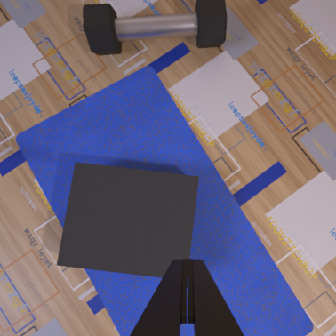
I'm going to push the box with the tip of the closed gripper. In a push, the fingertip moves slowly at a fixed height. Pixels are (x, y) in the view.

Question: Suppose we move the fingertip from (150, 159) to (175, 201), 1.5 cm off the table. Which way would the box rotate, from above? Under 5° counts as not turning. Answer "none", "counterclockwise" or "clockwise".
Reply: clockwise

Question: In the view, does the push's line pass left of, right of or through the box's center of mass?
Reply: Right of it

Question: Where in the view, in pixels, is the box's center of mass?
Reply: (133, 221)
